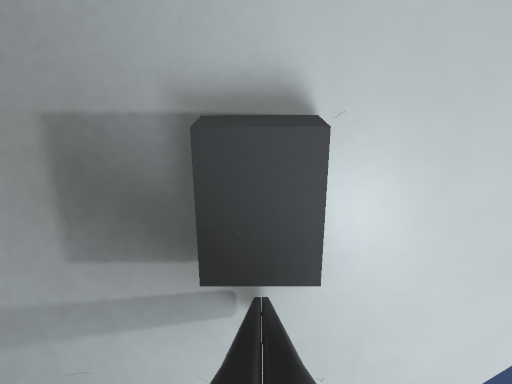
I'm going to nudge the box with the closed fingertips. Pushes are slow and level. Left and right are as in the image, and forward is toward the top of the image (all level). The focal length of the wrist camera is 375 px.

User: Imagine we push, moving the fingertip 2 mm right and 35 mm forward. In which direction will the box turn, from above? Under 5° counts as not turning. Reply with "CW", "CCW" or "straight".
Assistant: straight

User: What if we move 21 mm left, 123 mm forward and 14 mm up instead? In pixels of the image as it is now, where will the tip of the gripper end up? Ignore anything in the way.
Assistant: (199, 14)

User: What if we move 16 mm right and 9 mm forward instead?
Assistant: (295, 292)
